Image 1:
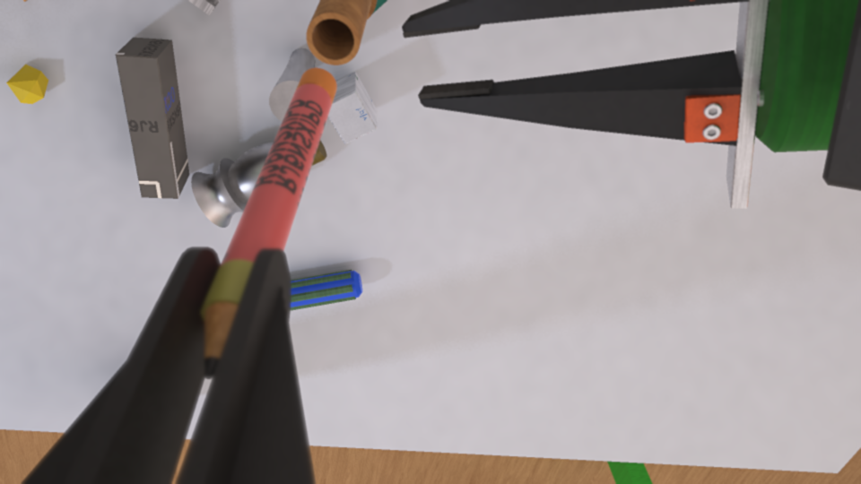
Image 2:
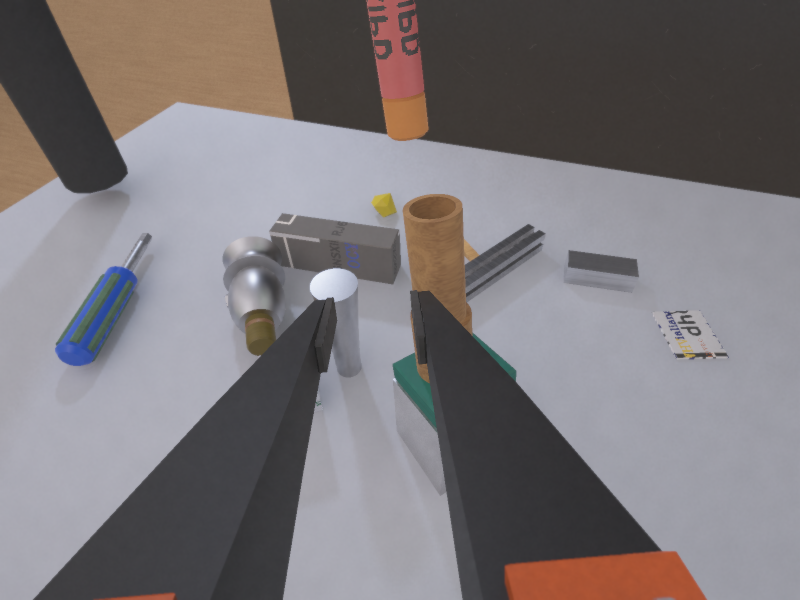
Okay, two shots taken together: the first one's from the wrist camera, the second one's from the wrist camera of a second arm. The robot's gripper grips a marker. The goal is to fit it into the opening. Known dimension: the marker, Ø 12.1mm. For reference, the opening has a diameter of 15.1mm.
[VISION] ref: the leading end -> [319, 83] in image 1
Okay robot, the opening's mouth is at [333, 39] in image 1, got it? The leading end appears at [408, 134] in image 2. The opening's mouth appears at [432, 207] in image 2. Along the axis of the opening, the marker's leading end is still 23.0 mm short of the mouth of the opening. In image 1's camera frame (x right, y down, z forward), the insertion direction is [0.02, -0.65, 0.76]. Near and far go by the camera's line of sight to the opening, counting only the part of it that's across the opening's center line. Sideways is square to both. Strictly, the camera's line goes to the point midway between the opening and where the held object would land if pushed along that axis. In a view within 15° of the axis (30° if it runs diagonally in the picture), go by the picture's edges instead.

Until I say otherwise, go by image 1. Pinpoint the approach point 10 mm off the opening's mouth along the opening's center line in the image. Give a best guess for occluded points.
[329, 51]
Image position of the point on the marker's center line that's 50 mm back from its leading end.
[286, 169]
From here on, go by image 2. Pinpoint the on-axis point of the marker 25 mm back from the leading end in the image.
[395, 40]
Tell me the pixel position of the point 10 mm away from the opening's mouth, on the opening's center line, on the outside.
[430, 178]
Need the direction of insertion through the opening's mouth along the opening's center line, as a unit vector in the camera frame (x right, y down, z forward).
[0.11, 0.78, 0.62]
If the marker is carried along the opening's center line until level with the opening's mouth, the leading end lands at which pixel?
[415, 205]
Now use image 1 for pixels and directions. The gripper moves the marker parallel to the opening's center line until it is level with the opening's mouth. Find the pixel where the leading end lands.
[329, 55]
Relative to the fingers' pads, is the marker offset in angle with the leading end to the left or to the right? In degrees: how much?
Right, 1°
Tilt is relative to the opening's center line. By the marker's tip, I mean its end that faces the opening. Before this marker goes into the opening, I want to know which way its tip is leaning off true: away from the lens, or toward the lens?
Toward the lens
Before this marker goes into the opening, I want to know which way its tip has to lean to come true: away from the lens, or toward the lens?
Away from the lens
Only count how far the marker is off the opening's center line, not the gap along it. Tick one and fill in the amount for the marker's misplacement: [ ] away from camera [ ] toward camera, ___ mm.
Away from camera, 6 mm
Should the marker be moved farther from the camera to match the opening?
No
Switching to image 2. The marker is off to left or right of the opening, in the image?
Left
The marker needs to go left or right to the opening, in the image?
Right
